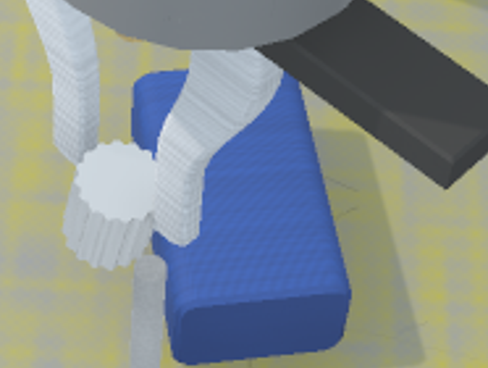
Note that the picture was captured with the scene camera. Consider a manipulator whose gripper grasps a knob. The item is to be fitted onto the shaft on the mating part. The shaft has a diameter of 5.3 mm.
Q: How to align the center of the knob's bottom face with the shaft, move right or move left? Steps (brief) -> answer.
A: Bottom at [106, 230], shaft at [150, 267]
Gap along the axis ≈ 1.6 mm
Pushed straight on, it lands at [106, 235]
Its miss has a component of 45.3 px left
Scale that way ≈ 6.18 px/mm
Offset = 45.3 / 6.18 = 7.3 mm
Final answer: Right
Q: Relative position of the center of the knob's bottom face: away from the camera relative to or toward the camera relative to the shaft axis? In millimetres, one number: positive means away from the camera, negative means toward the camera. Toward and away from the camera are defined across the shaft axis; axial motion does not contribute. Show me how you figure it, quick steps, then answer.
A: Bottom at [106, 230], shaft at [150, 267]
Gap along the axis ≈ 1.6 mm
Pushed straight on, it lands at [106, 235]
Its miss has a component of 30.4 px away from the camera
Scale that way ≈ 5.02 px/mm
Offset = 30.4 / 5.02 = 6.1 mm
Final answer: +6.1
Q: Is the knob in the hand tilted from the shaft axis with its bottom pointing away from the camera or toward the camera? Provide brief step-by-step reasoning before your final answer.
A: Bottom at [106, 230]
10 mm back along its center line: [115, 200]
If it were straight, that would be at [107, 192]
The difference has a component of 7.2 px toward the camera
At about 5.06 px/mm, that's 7.2 / 5.06 = 1.4 mm
Its tail end leans asin(1.4 / 10) = 8° that way, so its bottom points away from the camera
Final answer: Away
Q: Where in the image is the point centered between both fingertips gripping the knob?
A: [125, 194]
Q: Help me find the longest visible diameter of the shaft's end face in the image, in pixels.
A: 33
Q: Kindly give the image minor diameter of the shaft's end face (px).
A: 27
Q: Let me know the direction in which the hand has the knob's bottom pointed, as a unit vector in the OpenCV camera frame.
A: [-0.19, 0.43, 0.88]
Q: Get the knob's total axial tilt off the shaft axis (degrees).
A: 11
